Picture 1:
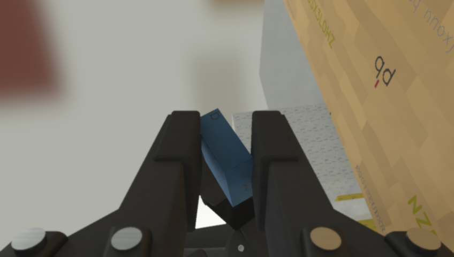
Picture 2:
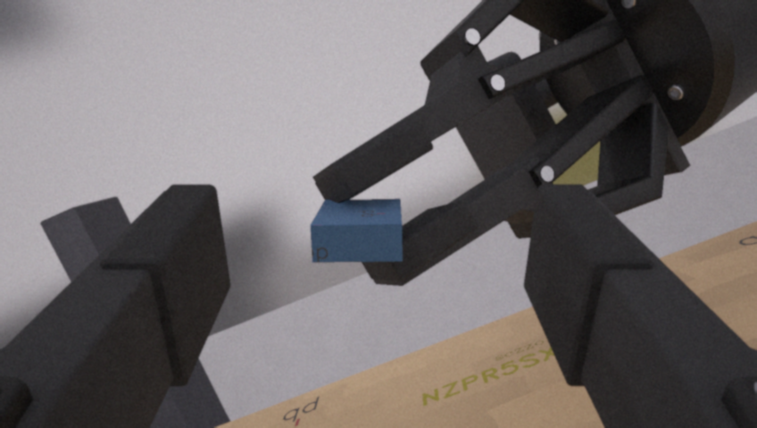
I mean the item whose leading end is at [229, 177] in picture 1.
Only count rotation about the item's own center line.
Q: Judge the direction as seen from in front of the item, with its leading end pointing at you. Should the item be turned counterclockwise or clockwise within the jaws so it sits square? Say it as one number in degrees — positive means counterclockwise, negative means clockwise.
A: 29
